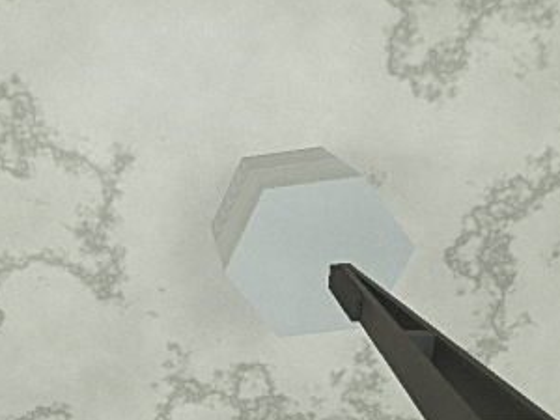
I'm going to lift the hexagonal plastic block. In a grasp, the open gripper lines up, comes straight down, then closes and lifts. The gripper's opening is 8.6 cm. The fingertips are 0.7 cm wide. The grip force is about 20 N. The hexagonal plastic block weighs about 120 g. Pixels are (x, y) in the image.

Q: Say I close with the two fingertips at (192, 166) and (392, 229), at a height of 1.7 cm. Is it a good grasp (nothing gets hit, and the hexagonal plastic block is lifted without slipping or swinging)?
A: Yes.
